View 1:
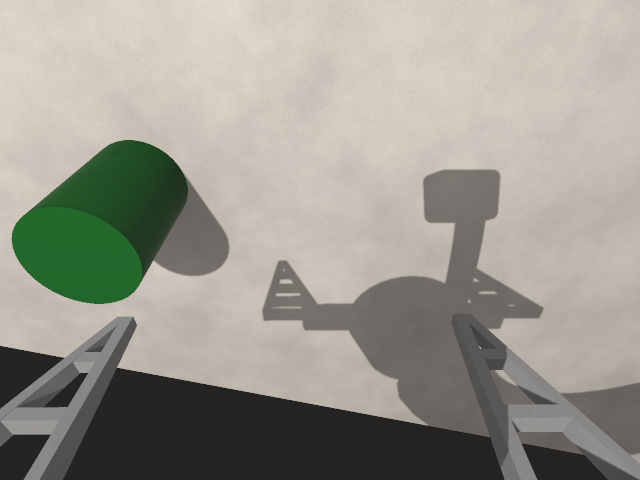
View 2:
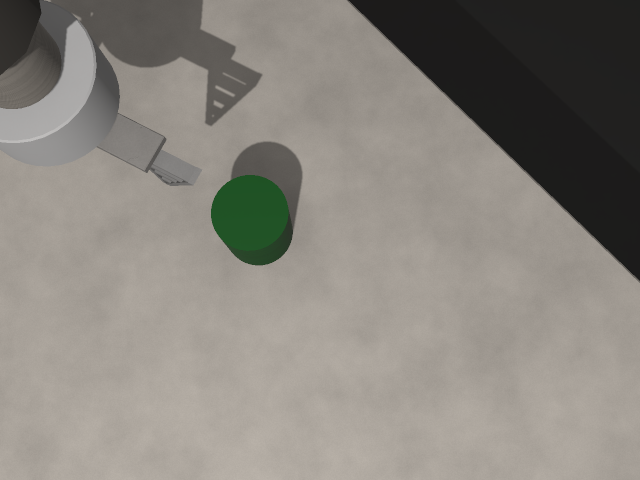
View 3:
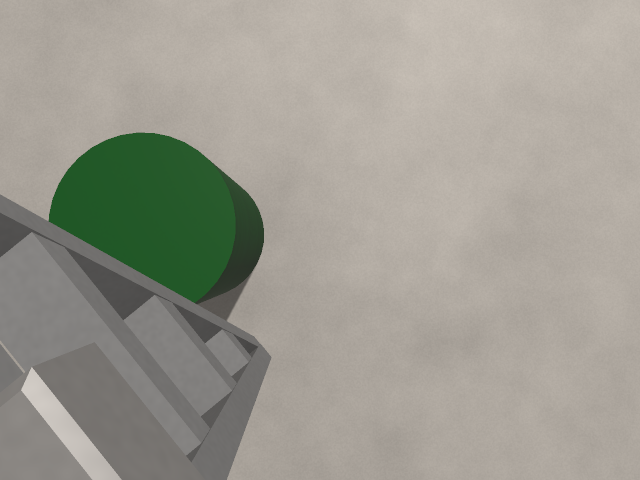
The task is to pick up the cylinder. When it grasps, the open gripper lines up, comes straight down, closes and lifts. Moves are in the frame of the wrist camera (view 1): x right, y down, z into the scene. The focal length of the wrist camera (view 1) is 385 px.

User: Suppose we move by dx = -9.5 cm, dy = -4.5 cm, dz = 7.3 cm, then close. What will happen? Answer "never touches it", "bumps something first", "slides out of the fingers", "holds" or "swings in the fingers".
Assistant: holds

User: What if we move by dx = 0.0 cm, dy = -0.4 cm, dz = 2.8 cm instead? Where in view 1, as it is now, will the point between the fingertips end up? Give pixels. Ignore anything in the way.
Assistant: (298, 293)

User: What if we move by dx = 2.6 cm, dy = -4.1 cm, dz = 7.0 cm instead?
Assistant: (356, 206)
